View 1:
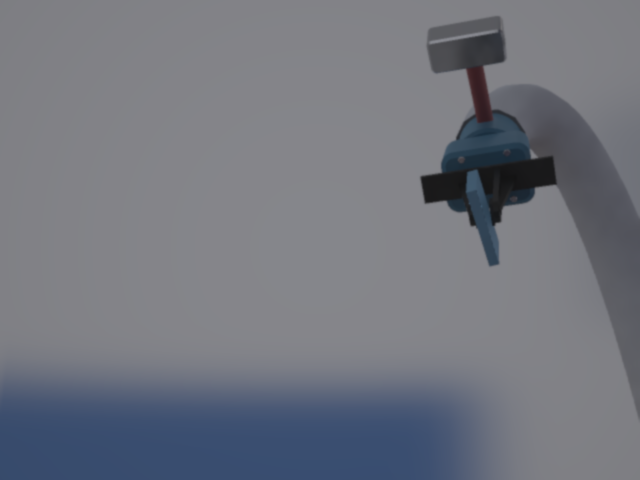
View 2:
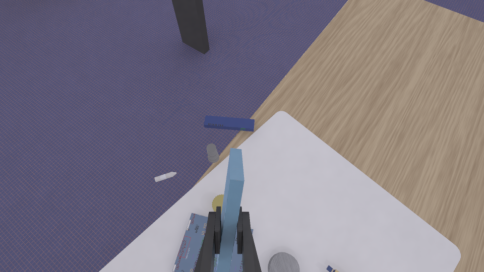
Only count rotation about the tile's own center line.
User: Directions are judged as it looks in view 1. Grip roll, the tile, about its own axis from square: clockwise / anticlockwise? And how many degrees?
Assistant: anticlockwise, 7 deg
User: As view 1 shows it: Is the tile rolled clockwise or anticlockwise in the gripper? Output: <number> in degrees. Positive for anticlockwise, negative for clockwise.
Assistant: 7
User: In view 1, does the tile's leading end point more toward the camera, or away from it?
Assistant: toward
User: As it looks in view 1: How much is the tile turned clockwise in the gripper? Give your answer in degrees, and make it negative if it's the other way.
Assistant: -7
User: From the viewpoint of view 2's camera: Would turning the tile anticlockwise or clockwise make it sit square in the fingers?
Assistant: anticlockwise
